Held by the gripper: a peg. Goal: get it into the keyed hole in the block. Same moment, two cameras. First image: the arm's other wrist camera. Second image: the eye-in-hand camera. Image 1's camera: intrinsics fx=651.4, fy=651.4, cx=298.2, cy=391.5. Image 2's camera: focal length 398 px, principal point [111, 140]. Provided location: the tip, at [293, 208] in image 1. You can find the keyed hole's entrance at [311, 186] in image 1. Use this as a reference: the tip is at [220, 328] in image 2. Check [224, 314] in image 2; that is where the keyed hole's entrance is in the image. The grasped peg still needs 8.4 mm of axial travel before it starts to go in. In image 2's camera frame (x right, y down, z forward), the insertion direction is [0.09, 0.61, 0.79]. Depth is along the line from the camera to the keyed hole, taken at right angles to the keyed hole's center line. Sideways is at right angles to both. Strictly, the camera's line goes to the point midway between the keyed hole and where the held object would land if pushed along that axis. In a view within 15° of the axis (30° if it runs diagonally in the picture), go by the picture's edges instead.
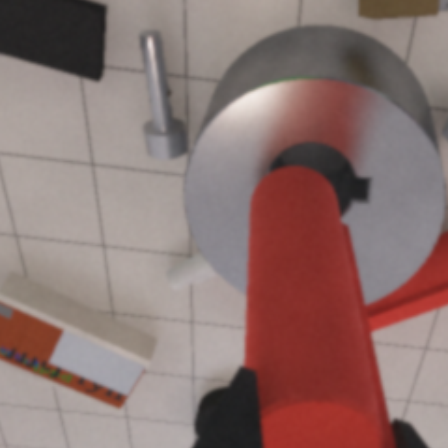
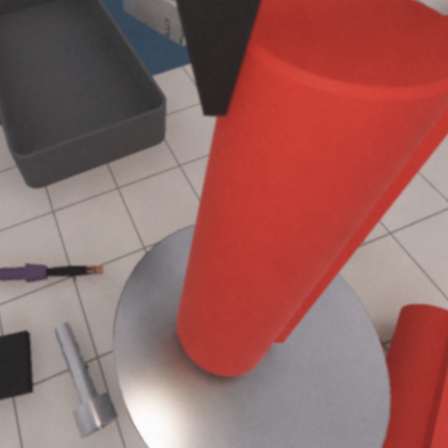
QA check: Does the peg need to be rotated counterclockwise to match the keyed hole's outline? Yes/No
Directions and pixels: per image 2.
Yes
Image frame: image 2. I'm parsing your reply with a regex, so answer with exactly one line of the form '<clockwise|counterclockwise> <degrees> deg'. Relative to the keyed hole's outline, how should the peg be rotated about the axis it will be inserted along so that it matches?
counterclockwise 27 deg
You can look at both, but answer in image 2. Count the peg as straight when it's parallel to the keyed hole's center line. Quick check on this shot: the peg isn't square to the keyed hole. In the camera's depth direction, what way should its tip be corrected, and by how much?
Away from the camera, 7°
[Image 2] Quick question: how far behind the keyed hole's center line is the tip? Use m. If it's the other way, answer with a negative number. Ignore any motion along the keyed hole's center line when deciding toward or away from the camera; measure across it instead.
-0.0080
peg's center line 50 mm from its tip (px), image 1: [298, 273]
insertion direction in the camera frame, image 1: [0.06, -0.72, 0.69]
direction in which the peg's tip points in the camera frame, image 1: [-0.04, -0.65, 0.76]
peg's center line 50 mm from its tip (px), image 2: [245, 269]
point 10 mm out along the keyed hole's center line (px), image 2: [227, 308]
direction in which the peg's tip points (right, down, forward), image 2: [0.04, 0.70, 0.71]
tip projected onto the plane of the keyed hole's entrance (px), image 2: [217, 332]
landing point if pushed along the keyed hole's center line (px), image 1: [294, 197]
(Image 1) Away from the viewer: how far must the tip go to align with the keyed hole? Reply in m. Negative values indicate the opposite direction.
-0.0053
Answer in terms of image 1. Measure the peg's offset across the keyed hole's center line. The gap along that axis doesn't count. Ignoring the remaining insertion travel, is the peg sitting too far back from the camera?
Yes.
